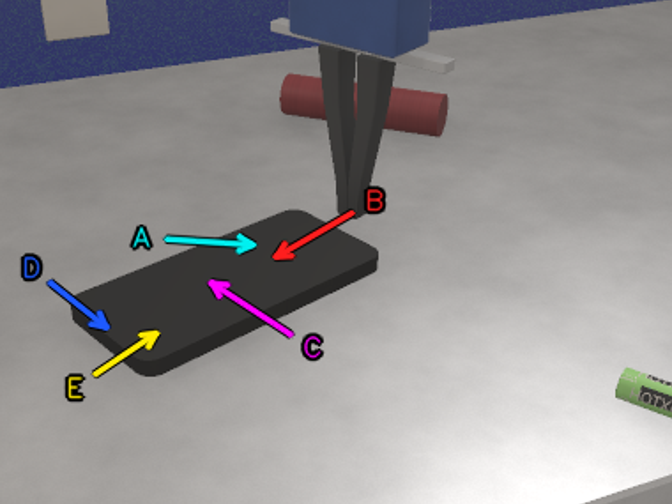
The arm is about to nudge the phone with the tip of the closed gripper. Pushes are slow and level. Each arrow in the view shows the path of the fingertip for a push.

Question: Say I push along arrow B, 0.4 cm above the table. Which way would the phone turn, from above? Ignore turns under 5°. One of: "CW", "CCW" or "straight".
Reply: straight
